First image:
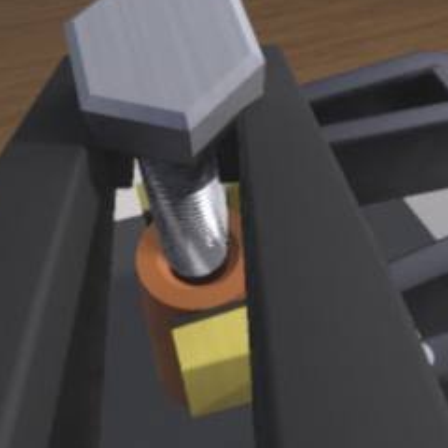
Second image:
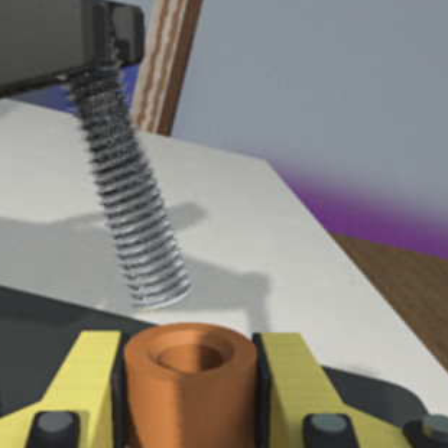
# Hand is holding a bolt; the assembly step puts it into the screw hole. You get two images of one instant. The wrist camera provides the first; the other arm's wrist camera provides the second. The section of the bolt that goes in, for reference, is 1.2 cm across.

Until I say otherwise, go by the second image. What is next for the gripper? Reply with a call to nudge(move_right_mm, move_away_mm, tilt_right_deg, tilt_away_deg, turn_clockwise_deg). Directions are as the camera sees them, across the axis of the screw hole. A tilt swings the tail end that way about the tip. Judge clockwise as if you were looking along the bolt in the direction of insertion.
nudge(4.9, -1.4, 16, -5, 0)
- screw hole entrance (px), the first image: (198, 252)
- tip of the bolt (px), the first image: (195, 245)
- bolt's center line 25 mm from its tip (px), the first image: (186, 191)
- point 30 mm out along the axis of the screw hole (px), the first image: (188, 147)
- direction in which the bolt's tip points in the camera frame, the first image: [0.00, 0.56, 0.83]
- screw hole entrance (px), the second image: (190, 349)
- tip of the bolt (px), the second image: (162, 298)
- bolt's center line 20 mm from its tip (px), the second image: (129, 195)
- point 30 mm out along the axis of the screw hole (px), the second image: (189, 191)
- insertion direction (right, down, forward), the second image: [0.02, 0.96, 0.27]
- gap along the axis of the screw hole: 9.6 mm
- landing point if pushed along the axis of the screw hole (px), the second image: (163, 346)
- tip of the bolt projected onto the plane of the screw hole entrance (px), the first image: (198, 275)
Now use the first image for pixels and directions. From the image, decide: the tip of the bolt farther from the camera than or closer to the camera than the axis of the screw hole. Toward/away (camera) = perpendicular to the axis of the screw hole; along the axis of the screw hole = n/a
closer
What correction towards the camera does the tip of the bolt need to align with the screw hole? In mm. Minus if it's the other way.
-5.1
